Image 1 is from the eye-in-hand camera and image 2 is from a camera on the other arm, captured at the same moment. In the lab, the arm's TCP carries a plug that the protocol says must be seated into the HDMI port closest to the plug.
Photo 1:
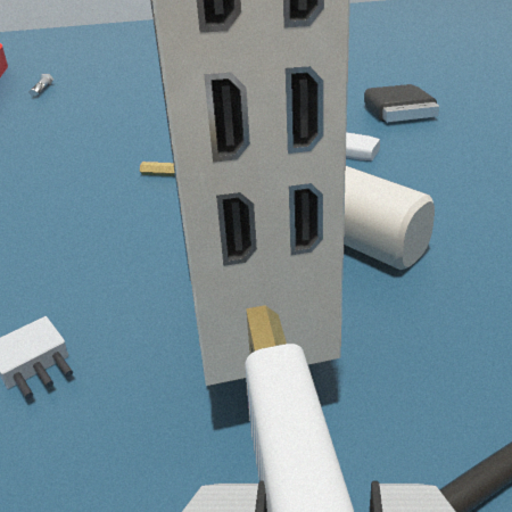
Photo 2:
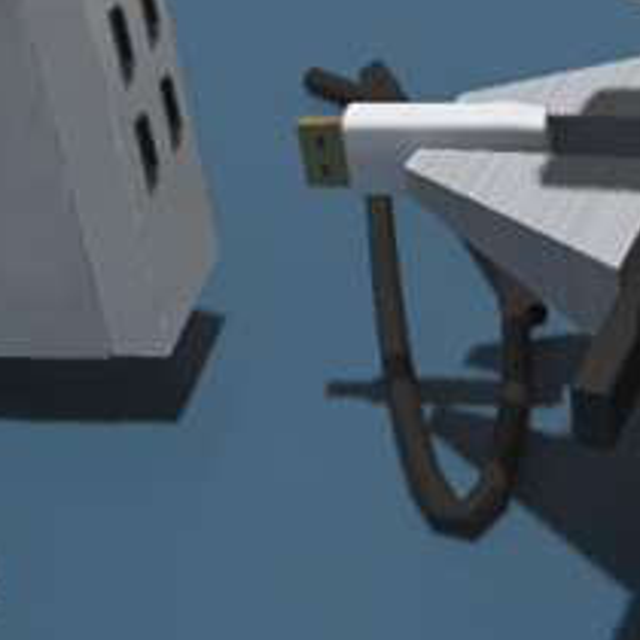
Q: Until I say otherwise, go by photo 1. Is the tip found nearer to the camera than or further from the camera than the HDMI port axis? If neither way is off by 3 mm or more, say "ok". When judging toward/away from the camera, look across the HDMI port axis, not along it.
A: ok
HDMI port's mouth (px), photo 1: (237, 229)
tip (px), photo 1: (264, 341)
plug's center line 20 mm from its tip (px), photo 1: (293, 467)
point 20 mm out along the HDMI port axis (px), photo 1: (253, 295)
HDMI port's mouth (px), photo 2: (147, 149)
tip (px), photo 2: (304, 149)
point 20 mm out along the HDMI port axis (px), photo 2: (249, 149)
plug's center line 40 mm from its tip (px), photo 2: (516, 148)
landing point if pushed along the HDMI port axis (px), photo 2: (147, 149)
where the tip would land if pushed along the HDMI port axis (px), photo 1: (237, 228)
